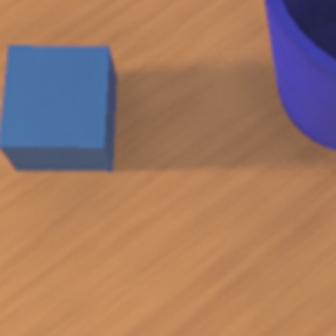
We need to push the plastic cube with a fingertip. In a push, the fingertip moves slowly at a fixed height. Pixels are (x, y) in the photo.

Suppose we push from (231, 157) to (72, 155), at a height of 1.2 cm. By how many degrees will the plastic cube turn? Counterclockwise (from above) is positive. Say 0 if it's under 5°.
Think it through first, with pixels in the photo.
In the photo, it goes mostly left.
The center of mass is at (61, 109). Projected to the push's height, it's at (63, 113).
The push's line passes below the center of mass.
Pushing left, below the center of mass, turns it clockwise.
Answer: -33
